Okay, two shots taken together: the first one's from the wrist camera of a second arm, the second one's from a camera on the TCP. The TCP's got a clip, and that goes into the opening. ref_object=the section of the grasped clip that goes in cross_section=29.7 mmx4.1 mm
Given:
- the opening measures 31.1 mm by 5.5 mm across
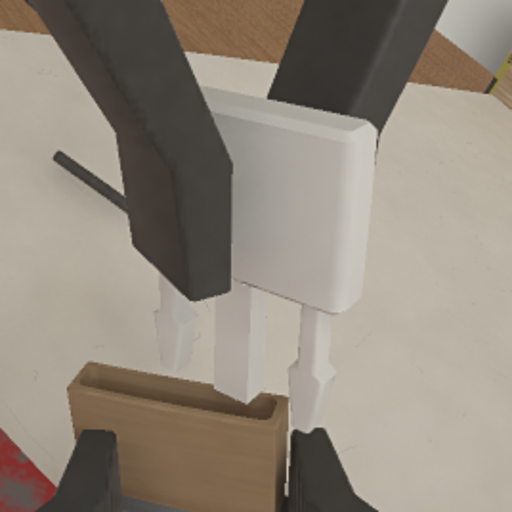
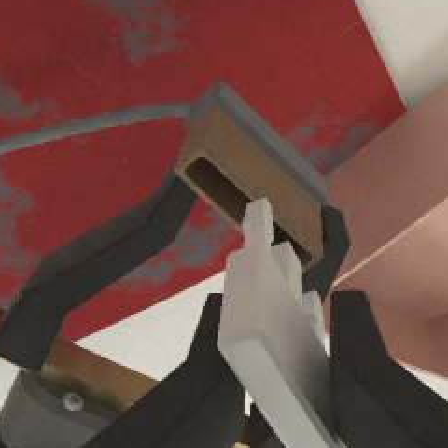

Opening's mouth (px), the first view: x=175, y=392
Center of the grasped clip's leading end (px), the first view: x=238, y=392
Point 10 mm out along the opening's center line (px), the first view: x=171, y=339
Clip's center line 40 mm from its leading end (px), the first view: x=246, y=134
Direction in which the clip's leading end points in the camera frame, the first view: [-0.01, 0.95, 0.31]
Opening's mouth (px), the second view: x=249, y=216
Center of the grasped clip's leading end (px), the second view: x=284, y=254
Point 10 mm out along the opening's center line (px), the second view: x=245, y=242
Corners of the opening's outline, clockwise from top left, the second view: x=181, y=171, x=201, y=154, x=314, y=257, x=294, y=273
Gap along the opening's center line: 2.3 mm
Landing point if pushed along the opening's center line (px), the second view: x=285, y=248
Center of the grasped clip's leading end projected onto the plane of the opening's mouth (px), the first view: x=238, y=404
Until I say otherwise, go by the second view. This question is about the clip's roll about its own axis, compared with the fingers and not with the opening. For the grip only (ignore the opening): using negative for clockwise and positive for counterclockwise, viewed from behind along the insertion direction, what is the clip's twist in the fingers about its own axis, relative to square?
23°
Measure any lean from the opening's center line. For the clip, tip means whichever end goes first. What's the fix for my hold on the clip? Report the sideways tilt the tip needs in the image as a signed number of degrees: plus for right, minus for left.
2°
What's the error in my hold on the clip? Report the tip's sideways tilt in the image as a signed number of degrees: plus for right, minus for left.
-2°
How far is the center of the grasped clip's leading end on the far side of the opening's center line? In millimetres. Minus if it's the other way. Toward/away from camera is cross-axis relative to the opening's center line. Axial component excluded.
6.6
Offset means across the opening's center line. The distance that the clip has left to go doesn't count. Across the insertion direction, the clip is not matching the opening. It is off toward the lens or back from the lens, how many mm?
Back from the lens, 6.6 mm.
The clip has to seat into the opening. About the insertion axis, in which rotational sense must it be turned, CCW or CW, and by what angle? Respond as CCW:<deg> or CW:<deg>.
CCW:20
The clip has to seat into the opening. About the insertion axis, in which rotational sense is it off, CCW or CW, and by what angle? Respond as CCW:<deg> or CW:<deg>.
CW:20
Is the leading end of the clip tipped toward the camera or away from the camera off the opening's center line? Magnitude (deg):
Toward, 1 deg
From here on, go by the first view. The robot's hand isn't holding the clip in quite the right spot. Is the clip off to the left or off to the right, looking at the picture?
It's off to the right.
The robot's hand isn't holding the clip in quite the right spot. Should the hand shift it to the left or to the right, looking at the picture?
It should shift it to the left.
